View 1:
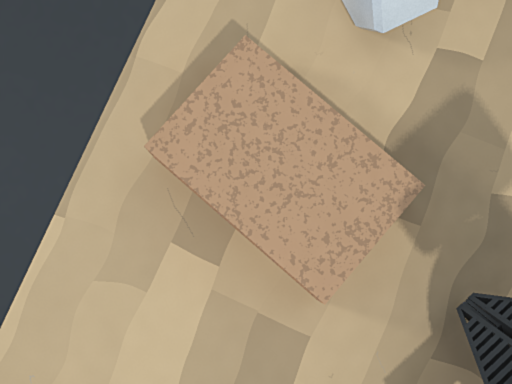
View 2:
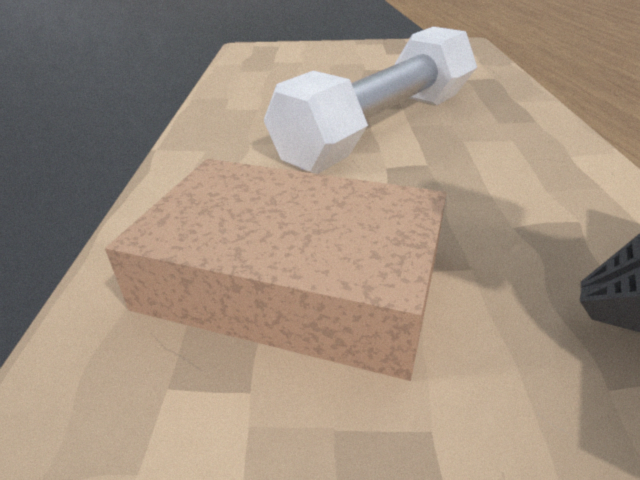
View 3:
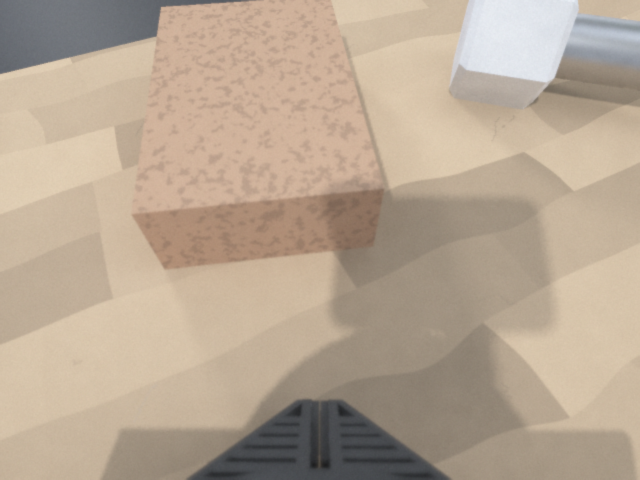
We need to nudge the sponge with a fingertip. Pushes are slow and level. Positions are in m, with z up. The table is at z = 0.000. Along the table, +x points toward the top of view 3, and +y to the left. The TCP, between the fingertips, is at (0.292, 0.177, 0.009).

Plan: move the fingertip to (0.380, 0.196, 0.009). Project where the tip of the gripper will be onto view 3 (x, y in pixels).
(267, 157)

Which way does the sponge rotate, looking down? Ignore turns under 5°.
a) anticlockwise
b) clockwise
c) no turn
c

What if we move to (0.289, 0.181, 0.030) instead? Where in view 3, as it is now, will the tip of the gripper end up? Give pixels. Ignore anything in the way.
(296, 408)

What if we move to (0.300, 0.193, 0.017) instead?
(254, 370)

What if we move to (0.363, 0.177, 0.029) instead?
(319, 152)
